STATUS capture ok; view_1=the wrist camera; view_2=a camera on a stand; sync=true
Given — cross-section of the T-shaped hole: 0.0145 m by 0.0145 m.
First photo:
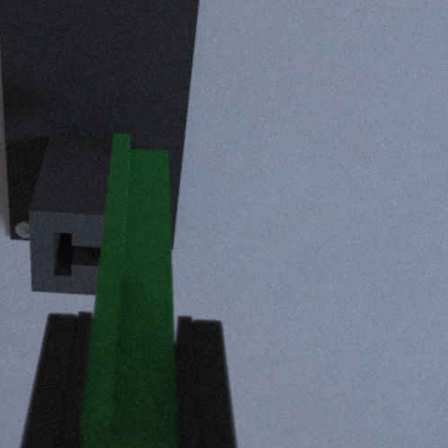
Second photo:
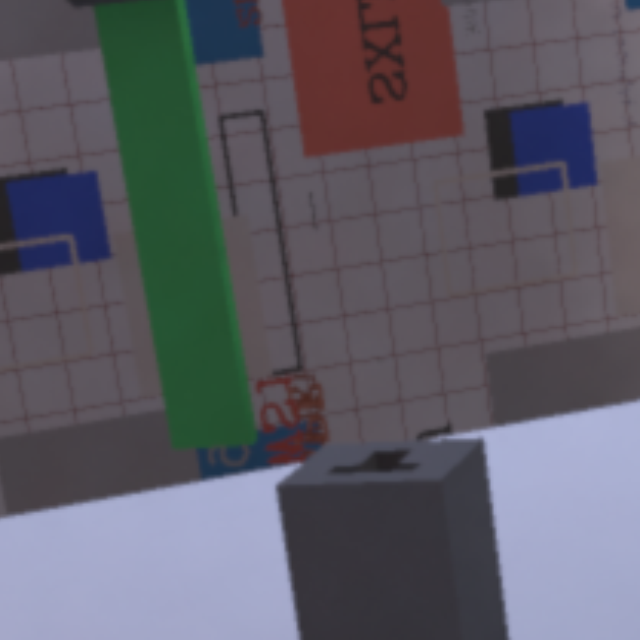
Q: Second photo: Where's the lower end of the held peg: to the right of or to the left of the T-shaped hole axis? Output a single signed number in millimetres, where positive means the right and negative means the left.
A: -25
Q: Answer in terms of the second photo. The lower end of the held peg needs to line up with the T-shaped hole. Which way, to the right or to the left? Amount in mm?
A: Right, 25 mm
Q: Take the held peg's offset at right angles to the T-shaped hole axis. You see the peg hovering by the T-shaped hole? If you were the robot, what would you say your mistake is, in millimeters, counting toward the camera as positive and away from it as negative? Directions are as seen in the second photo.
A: -24 mm
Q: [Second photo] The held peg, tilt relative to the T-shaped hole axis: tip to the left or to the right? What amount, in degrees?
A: Right, 0.6°
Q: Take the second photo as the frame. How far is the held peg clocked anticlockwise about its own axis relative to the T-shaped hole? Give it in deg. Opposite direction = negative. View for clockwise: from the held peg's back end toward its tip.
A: 1.3
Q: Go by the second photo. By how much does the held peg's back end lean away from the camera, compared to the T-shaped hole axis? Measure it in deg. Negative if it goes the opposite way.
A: 0.5
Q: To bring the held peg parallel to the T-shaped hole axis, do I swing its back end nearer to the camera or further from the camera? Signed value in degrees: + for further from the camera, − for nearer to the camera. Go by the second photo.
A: -0.5
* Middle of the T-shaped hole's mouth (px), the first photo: (79, 255)
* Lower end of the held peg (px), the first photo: (140, 159)
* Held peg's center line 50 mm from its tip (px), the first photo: (136, 277)
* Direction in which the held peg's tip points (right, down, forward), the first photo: [0.02, -0.57, 0.82]
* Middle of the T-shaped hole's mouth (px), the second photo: (381, 461)
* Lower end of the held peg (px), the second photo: (223, 437)
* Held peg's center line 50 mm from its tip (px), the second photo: (171, 130)
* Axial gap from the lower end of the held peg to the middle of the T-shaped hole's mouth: 1 mm
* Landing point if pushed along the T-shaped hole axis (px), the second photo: (225, 446)
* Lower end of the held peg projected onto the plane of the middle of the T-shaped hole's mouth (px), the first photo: (140, 156)
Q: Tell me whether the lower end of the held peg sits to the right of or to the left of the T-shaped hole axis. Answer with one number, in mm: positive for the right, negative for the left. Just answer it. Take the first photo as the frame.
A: 13
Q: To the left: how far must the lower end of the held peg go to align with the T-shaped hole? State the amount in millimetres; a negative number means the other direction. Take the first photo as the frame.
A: 13
